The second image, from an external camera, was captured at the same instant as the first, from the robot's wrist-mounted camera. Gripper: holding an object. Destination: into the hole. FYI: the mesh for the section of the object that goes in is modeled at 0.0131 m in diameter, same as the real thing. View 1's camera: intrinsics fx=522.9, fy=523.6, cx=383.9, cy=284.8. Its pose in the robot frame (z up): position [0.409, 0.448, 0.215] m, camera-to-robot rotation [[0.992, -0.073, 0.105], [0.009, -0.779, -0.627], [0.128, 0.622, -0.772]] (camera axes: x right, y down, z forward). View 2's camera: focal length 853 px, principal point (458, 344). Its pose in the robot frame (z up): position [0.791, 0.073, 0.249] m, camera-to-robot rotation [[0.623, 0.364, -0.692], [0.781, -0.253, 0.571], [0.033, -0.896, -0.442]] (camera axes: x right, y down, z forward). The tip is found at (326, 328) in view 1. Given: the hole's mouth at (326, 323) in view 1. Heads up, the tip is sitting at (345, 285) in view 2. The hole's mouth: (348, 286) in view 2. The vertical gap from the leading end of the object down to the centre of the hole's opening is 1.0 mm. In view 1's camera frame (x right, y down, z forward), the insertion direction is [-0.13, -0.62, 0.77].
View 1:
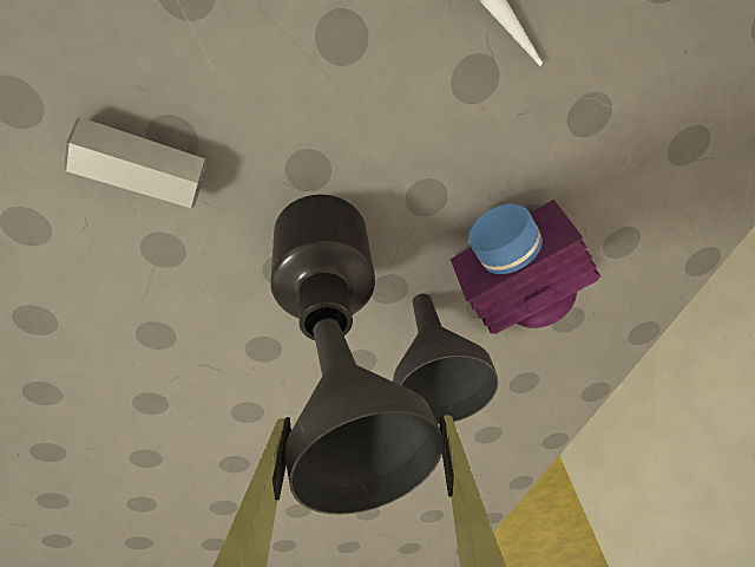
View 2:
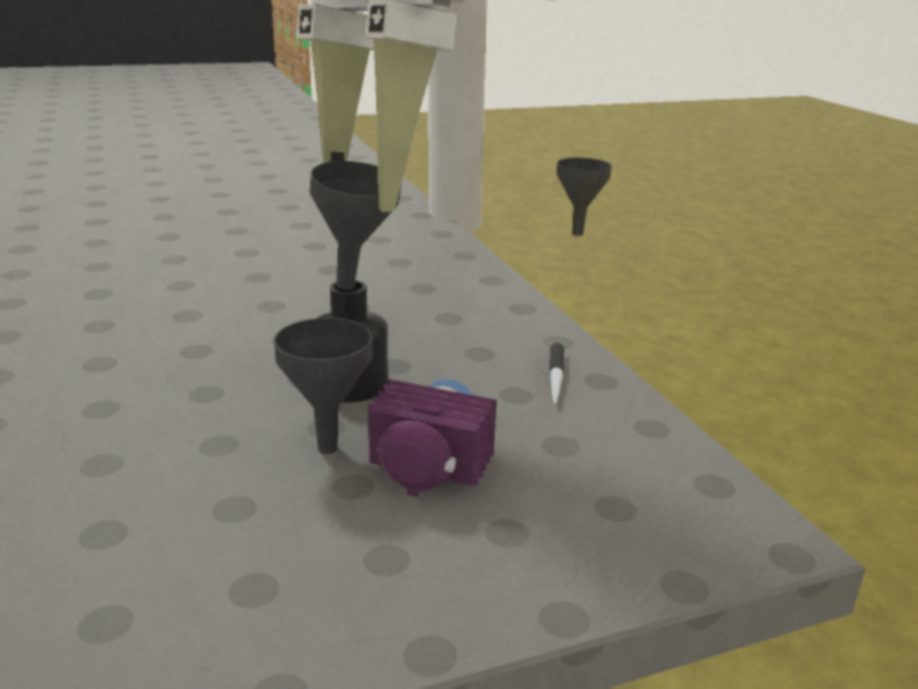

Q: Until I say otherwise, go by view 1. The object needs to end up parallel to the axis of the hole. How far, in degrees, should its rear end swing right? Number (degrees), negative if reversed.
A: -9

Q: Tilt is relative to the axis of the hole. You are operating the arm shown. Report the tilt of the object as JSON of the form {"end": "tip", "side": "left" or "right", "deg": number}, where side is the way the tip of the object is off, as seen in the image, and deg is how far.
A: {"end": "tip", "side": "left", "deg": 9}
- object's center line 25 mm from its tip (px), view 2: (349, 245)
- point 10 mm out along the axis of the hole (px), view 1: (327, 341)
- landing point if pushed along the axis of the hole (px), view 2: (345, 286)

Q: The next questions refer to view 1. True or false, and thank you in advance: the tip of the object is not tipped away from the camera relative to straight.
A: False

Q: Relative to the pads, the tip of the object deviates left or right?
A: left
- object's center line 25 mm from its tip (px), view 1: (340, 373)
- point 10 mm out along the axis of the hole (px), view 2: (347, 269)

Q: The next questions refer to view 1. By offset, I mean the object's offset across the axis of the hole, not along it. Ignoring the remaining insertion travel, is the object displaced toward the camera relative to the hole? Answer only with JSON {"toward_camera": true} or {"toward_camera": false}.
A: {"toward_camera": false}

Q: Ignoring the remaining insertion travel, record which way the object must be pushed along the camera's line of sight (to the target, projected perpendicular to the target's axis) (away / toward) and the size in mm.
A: Toward, 2.0 mm
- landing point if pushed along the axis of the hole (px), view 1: (326, 327)

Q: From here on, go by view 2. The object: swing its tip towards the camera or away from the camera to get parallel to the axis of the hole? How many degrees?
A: 7 degrees towards

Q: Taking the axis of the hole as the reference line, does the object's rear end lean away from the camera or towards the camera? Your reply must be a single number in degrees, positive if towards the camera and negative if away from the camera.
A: 7

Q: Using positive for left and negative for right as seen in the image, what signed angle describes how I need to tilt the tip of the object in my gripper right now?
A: -7°

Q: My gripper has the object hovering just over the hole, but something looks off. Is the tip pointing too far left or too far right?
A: Too far left.

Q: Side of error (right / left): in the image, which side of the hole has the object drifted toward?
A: Left
